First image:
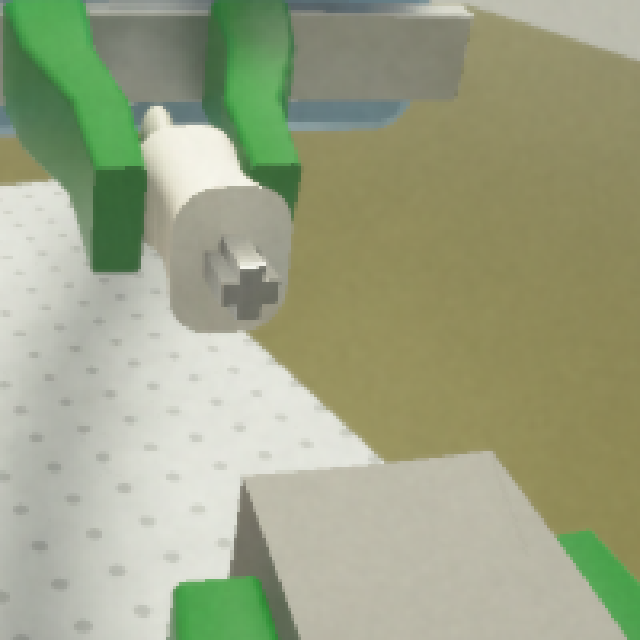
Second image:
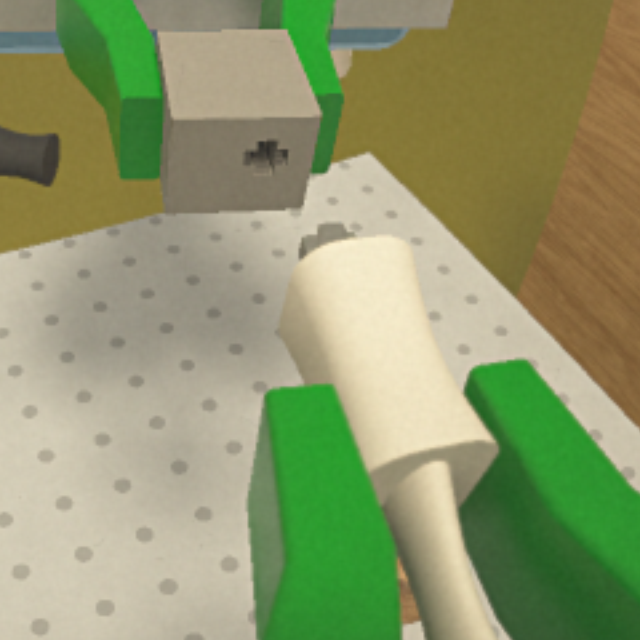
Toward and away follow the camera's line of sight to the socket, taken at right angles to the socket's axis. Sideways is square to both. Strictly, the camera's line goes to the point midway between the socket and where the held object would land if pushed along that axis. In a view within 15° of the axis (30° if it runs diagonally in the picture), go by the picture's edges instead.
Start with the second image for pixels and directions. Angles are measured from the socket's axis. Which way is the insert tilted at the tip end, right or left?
Left
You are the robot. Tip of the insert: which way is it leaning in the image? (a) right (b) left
b
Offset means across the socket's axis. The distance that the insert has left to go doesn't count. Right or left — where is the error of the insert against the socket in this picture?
Right
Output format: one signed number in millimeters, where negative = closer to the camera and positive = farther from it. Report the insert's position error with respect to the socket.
-10.2
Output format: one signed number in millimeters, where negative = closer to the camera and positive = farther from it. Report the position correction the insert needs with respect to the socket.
10.2
